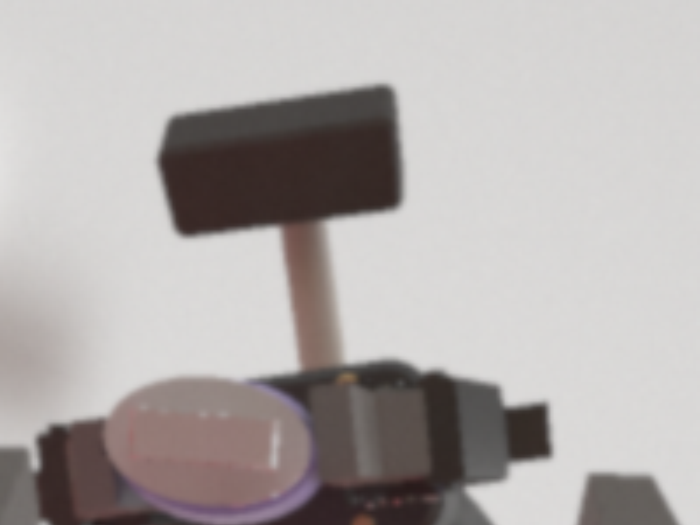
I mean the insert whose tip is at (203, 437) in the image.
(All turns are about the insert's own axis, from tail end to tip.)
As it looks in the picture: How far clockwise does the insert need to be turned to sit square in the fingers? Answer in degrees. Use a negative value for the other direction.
-12
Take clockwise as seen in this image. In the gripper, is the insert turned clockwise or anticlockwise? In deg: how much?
clockwise, 12°
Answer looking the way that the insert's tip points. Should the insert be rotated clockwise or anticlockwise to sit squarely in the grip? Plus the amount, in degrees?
clockwise, 12°
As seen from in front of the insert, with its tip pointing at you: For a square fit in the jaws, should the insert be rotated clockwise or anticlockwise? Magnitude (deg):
anticlockwise, 12°
